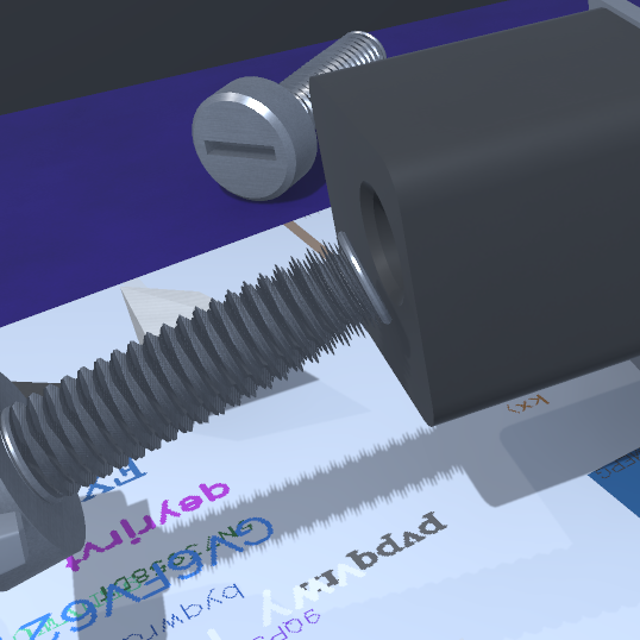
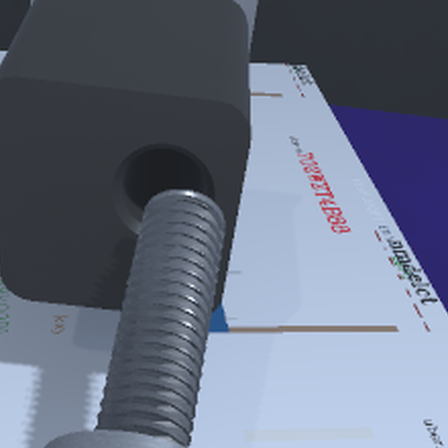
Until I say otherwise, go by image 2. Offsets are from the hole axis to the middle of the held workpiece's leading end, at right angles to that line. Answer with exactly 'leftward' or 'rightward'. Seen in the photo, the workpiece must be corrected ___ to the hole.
leftward
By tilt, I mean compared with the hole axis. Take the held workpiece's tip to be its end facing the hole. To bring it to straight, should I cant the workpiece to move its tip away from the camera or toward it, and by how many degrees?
Tip away from the camera, 16°
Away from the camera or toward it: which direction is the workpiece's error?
Away from the camera.
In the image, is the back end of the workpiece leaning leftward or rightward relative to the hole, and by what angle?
Leftward, 4°
